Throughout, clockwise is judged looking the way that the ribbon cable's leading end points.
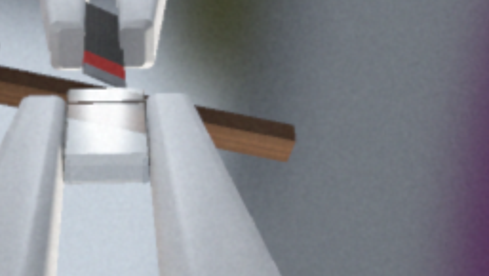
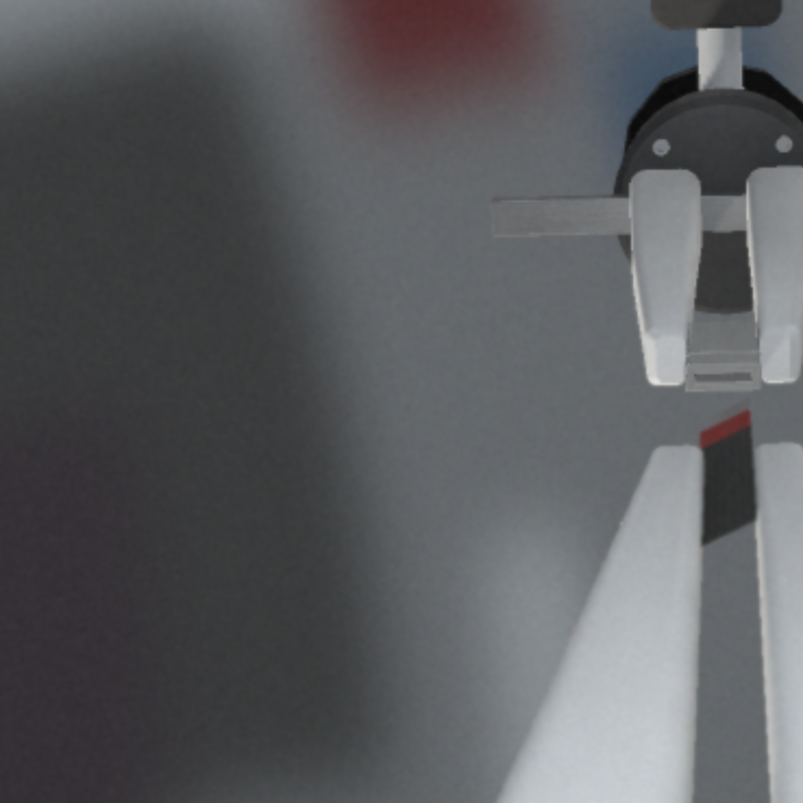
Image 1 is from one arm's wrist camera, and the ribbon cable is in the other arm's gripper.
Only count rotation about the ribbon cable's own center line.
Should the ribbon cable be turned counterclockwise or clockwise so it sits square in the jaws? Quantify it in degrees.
clockwise, 26 degrees
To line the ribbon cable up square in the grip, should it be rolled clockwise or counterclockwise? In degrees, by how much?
clockwise, 26 degrees
